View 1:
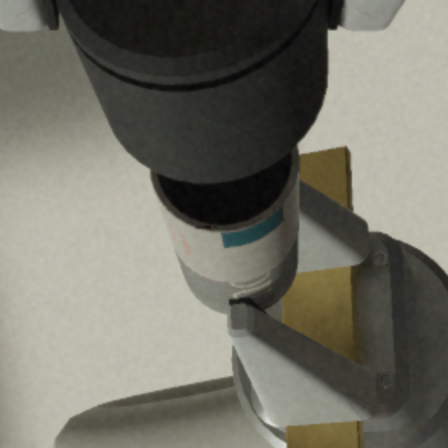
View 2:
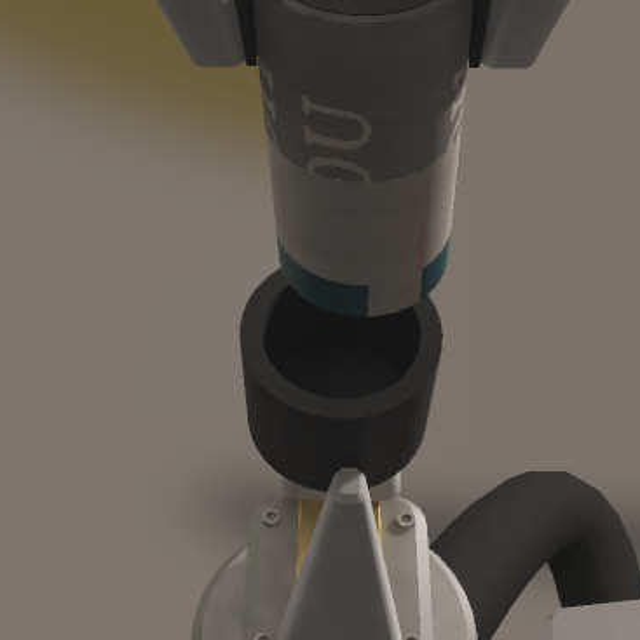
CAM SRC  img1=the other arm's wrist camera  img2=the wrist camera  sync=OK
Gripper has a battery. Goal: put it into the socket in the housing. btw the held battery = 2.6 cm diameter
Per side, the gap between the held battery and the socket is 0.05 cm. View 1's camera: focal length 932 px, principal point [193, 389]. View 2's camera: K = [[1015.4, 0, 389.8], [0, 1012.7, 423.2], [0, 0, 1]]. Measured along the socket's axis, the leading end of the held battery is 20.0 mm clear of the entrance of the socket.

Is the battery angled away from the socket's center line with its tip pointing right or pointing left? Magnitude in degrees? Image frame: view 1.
2° right

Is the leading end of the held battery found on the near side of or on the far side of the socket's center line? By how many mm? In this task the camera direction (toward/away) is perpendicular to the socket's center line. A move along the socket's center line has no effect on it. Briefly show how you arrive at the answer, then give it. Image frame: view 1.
View 1: tip at [223, 160], socket at [213, 79]
View 2: tip at [363, 252], socket at [341, 331]
Let g be the gap along the axis, d the offset away from view 1's camera, and s the offset to the right in view 1
s ≈ -1.3 mm
In view 1 it looks 13.3 mm out along the axis: 0.56 g - 0.83 d - 0.01 s = 13.3
In view 2 it looks 12.3 mm out along the axis: 0.58 g + 0.13 d - 0.8 s = 12.3
Solving: g = 20.0 mm, d = -2.5 mm
=> 2.5 mm to the near side

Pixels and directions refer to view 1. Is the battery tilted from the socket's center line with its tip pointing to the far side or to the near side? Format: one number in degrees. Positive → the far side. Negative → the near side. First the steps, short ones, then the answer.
Tip at [223, 160]
50 mm back along its center line: [239, 260]
If it were straight, that would be at [249, 270]
The difference has a component of 11.7 px to the far side
At about 4.15 px/mm, that's 11.7 / 4.15 = 2.8 mm
Its tail end leans asin(2.8 / 50) = 3° that way, so its tip points to the near side
=> -3
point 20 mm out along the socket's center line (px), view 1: [228, 146]
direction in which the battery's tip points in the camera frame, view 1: [-0.10, -0.21, -0.97]
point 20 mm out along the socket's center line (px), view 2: [345, 255]
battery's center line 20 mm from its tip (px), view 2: [363, 153]
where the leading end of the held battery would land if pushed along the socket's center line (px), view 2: [357, 327]
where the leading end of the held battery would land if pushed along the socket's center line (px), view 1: [208, 96]

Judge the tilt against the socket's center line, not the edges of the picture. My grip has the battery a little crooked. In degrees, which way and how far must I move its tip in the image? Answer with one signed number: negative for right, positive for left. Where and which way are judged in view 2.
3°

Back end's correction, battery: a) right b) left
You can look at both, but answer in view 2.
a

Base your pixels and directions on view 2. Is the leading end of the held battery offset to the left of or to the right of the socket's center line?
right

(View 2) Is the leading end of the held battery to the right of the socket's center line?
yes
